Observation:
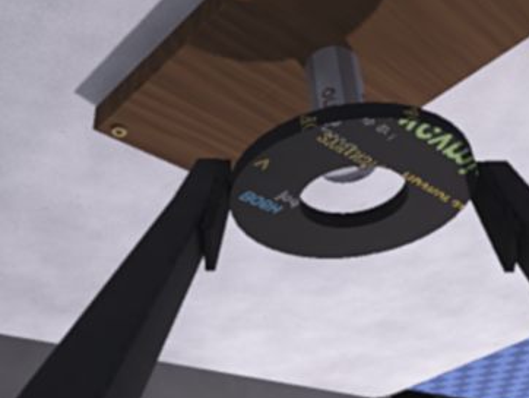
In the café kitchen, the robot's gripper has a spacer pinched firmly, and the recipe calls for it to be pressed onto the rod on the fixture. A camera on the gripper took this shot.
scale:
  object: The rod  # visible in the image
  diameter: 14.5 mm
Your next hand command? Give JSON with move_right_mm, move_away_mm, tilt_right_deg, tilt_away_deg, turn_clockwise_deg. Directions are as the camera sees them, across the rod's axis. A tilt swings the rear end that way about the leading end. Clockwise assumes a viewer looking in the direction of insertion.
{"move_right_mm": -0.2, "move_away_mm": 1.0, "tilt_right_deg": 0, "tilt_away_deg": 0, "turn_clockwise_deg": 0}
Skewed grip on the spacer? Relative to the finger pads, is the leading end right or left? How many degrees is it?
6 degrees left
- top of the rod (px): (347, 166)
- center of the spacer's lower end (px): (351, 183)
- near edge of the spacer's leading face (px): (338, 103)
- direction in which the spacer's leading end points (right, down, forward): [-0.10, -0.82, 0.56]
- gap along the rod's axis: 5.7 mm
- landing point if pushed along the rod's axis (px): (348, 163)
